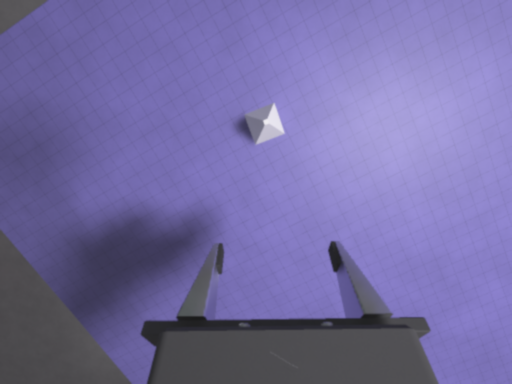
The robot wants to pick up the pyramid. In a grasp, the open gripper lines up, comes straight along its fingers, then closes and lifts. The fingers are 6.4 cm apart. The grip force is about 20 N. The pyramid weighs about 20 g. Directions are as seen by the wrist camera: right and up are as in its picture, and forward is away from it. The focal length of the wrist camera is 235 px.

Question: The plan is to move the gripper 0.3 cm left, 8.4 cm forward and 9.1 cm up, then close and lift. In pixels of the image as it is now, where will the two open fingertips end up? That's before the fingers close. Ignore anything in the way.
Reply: (232, 132) and (298, 131)

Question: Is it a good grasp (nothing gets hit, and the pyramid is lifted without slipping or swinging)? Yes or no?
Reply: No
